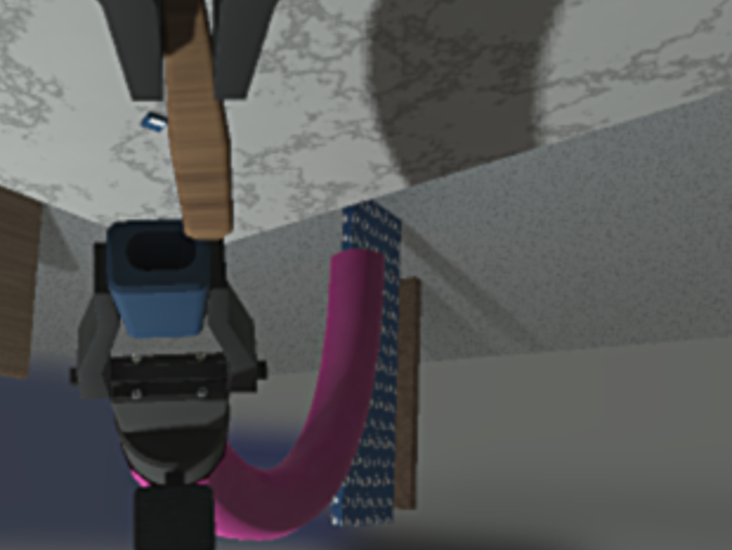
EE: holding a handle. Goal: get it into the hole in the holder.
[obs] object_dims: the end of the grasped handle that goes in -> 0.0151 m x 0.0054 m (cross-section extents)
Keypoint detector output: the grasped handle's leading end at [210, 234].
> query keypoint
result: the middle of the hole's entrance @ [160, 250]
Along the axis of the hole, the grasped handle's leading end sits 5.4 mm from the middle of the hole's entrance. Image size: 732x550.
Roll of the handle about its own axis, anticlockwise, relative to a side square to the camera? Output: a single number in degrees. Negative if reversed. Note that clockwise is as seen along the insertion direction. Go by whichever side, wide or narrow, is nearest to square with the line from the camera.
-5

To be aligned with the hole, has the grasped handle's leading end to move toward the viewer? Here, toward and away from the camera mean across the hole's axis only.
yes

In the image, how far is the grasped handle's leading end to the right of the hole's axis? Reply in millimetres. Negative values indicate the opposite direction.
15

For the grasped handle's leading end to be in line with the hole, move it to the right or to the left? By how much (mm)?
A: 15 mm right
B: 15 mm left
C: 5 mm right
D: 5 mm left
B

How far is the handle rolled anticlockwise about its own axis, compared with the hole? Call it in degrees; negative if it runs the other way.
-2

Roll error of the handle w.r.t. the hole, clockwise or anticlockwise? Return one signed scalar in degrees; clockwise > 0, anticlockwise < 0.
2

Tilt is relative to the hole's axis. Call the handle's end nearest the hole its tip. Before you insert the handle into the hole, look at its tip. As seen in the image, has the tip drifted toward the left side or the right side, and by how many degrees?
The right side, 6 degrees

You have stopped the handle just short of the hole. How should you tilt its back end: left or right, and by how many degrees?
Right, 6°

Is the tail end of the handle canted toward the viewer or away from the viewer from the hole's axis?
away

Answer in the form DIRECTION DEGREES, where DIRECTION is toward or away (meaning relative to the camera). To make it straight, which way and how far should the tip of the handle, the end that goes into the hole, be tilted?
away 8
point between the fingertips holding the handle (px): [188, 49]
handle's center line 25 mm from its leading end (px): [204, 185]
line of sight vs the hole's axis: 21 degrees
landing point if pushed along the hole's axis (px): [209, 241]
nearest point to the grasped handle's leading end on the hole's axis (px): [160, 244]
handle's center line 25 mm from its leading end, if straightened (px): [214, 197]
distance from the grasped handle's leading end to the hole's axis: 16 mm
